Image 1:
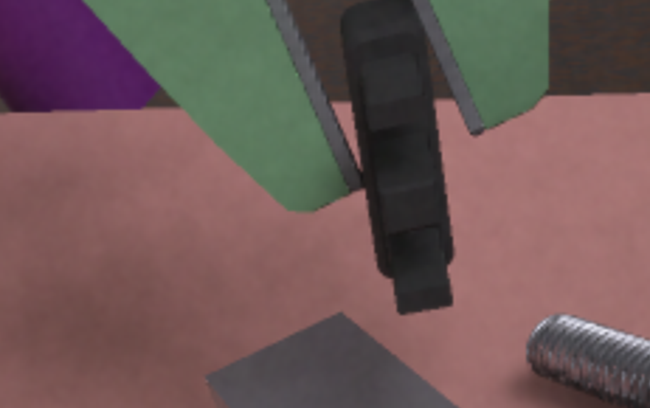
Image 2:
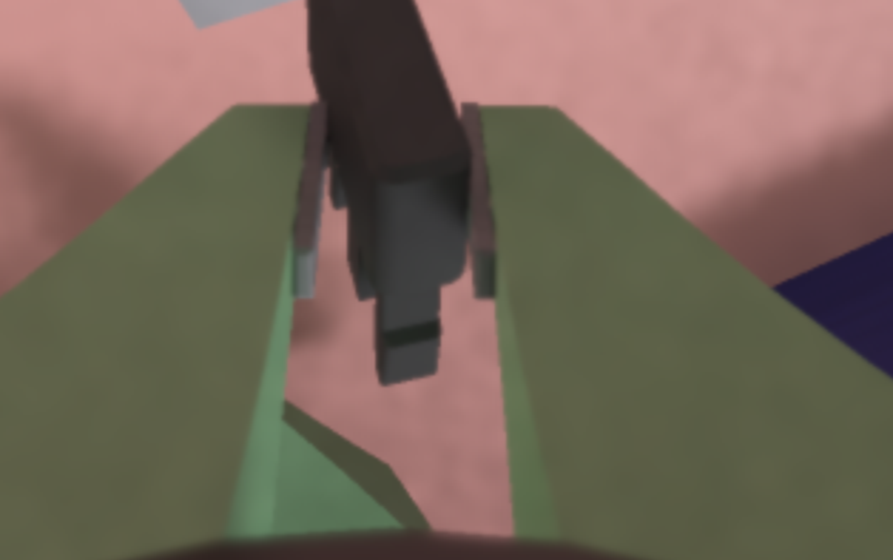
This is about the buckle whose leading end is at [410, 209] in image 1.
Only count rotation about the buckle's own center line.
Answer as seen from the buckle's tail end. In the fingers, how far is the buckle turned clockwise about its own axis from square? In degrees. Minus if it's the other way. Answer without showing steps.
-15
